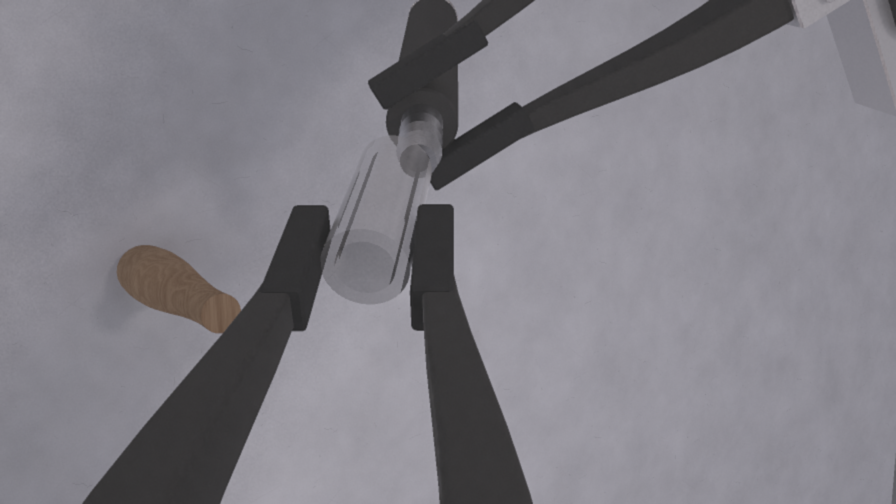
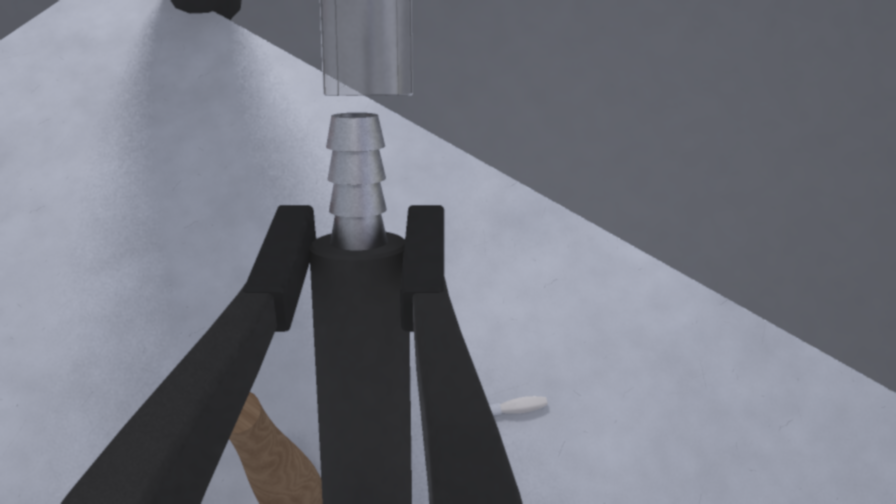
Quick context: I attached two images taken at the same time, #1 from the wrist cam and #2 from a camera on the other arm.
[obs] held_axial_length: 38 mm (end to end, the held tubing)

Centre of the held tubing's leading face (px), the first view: (395, 168)
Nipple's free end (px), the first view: (418, 161)
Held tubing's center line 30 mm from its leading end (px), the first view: (372, 243)
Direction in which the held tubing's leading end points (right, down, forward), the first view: [0.08, -0.53, 0.84]
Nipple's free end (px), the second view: (354, 115)
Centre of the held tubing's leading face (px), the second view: (368, 95)
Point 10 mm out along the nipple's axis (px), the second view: (352, 54)
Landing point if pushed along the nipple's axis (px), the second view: (368, 112)
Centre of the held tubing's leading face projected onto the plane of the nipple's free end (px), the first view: (396, 163)
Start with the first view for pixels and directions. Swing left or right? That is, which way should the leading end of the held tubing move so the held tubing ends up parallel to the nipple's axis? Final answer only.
Left
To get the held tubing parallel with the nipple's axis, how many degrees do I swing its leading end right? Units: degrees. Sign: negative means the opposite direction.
-4
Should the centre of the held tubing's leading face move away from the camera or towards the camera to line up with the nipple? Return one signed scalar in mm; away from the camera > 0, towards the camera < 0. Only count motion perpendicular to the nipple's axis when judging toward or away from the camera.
-1.1
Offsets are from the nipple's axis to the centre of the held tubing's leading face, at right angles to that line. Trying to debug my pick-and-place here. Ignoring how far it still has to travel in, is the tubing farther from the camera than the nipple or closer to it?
Farther
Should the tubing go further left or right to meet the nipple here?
right
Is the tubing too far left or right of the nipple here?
left
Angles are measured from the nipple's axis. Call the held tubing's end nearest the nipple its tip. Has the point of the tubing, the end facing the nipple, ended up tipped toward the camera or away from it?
Toward the camera
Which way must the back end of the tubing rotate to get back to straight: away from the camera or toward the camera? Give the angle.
Toward the camera, 3°
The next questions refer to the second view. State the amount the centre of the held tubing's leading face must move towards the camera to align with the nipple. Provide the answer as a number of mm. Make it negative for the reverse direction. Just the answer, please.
4.1
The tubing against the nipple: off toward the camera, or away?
away
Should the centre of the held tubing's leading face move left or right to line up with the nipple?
Left
